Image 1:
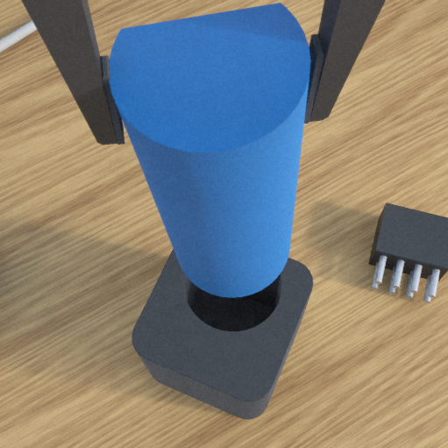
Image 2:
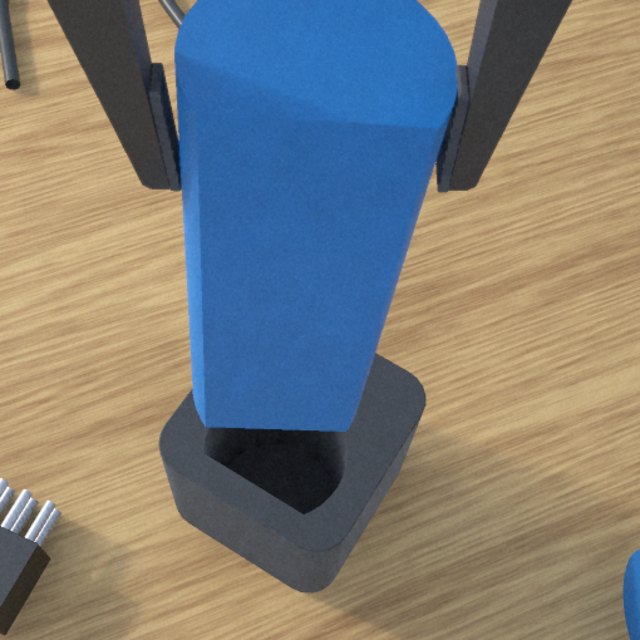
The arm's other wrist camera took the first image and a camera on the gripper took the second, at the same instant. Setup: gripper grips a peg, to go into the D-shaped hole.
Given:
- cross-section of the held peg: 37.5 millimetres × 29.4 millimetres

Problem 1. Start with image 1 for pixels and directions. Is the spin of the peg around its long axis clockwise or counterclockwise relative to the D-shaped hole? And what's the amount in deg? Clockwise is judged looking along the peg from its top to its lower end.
counterclockwise, 32°
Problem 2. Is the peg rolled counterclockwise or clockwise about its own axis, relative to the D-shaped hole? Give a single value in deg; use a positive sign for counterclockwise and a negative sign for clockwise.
32
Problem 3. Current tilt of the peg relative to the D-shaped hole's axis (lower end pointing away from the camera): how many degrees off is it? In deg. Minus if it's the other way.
3
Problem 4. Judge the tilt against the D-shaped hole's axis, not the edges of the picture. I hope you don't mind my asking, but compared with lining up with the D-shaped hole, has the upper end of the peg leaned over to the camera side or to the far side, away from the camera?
Camera side
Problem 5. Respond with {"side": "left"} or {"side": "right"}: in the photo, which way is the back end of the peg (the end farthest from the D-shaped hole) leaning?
{"side": "left"}
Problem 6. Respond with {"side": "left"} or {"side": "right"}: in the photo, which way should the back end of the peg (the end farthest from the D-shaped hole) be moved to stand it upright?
{"side": "right"}
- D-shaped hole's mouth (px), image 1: [233, 284]
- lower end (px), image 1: [232, 242]
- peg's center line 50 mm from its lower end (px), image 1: [223, 172]
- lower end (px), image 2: [277, 385]
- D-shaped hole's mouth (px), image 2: [276, 450]
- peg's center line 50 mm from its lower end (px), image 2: [293, 256]
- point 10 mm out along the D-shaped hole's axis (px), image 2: [276, 436]
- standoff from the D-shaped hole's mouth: 41 mm
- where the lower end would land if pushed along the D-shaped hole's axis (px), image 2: [275, 450]
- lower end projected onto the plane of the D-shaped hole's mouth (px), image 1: [233, 284]
